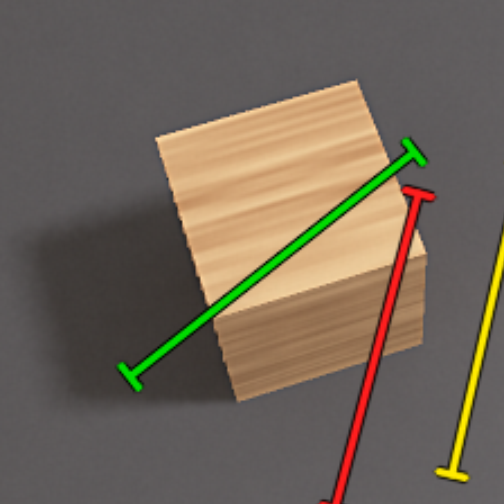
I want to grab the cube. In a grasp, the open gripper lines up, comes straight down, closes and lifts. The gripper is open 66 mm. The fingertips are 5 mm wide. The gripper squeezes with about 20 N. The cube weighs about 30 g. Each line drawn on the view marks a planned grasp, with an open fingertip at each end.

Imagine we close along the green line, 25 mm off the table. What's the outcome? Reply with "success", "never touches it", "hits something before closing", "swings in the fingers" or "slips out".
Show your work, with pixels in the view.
Open fingertips: [129, 376] and [414, 152]
Way in: clear.
The fingers overlap it by 12 mm from their tips.
Width at the pads: 42 mm
Once gripped, the pads press on it about 20° from head-on.
Weight: about 30 g
Center of mass: [295, 245], 4 mm horizontally from the middle of where it's gripped
The pads can hold that.
Answer: success
